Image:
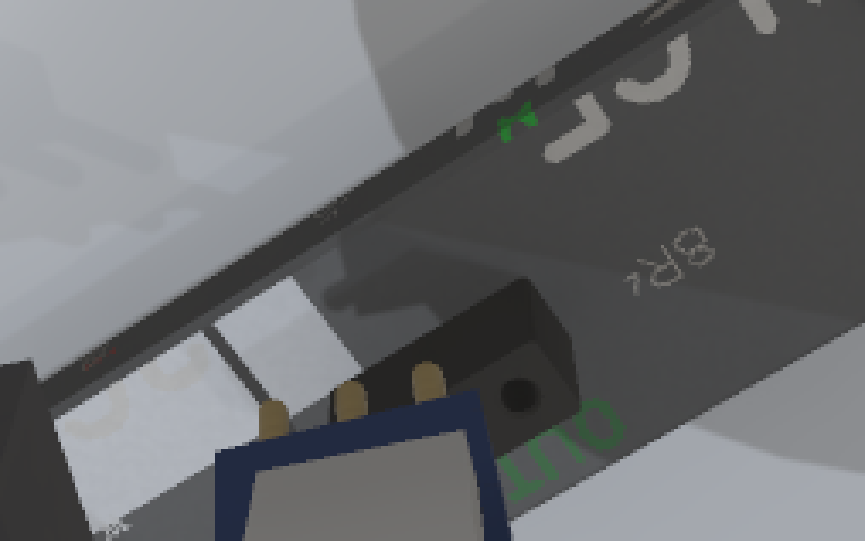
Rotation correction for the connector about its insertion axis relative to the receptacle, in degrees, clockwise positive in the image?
-21

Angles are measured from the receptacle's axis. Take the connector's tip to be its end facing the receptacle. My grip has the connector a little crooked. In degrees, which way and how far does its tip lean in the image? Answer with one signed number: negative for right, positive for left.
4°

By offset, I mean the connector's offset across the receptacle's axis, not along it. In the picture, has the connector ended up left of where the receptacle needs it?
Yes

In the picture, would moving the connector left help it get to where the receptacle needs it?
No

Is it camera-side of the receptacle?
Yes.

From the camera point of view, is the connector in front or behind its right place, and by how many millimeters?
In front, 4.0 mm

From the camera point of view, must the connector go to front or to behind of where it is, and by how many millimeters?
To behind, 4.0 mm
